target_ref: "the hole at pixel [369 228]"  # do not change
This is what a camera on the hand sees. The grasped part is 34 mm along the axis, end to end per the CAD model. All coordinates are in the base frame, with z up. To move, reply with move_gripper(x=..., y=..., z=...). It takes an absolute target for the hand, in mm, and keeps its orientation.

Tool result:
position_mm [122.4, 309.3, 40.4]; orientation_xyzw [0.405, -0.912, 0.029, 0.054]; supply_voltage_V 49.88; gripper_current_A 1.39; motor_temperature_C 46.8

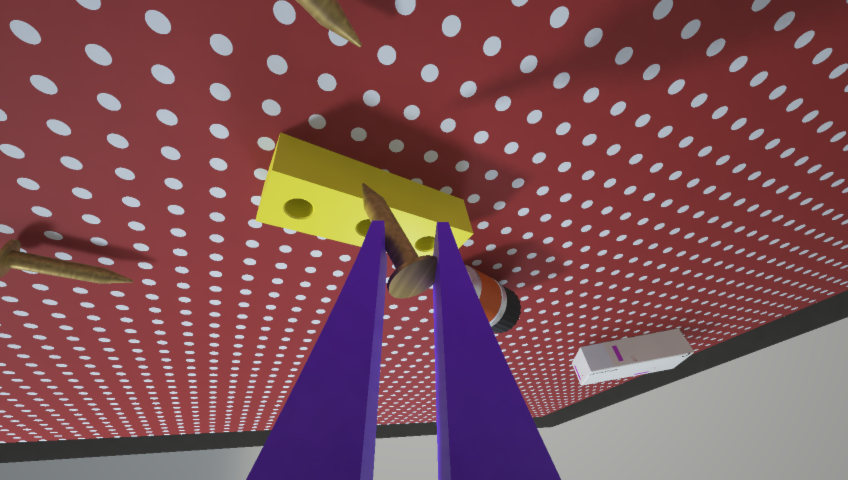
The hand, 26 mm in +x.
move_gripper(x=148.4, y=309.3, z=40.4)
